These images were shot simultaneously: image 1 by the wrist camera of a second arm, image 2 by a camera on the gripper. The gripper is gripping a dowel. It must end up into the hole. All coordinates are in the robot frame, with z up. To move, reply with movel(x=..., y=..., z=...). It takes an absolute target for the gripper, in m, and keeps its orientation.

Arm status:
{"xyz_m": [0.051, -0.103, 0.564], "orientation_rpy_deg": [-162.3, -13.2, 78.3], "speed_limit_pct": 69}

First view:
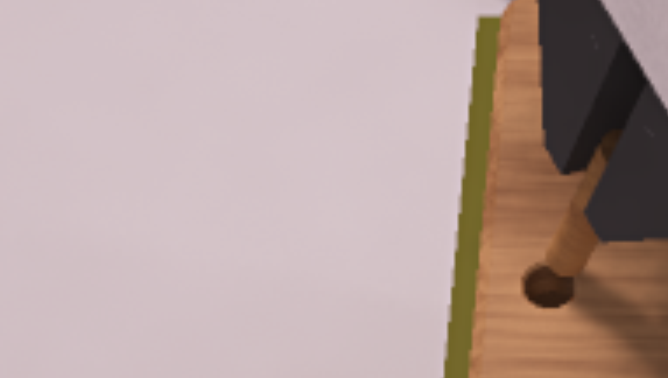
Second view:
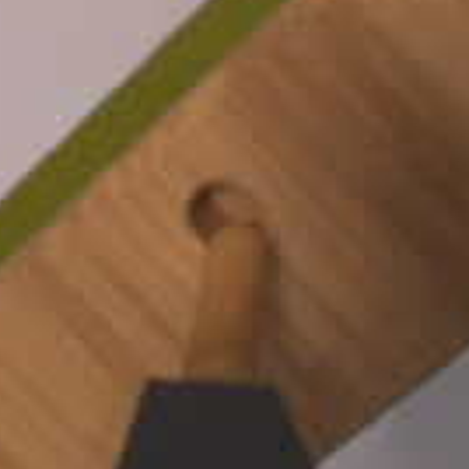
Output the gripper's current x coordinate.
0.051
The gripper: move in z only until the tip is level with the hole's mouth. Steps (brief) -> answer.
Now at [0.051, -0.103, 0.564]
Move by [0.000, 0.000, -0.004]
x: 0.051 + 0.000 = 0.051
y: -0.103 + 0.000 = -0.103
z: 0.564 - 0.004 = 0.560
Answer: movel(x=0.051, y=-0.103, z=0.560)
